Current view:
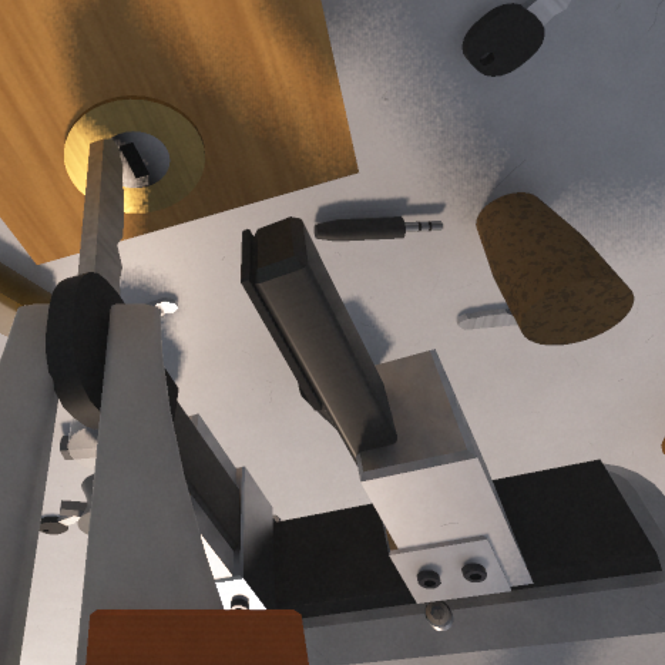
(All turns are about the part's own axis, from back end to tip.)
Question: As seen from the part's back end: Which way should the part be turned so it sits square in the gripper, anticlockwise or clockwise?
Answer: Clockwise

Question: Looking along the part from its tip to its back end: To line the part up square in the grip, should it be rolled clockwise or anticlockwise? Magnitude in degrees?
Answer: 23° anticlockwise
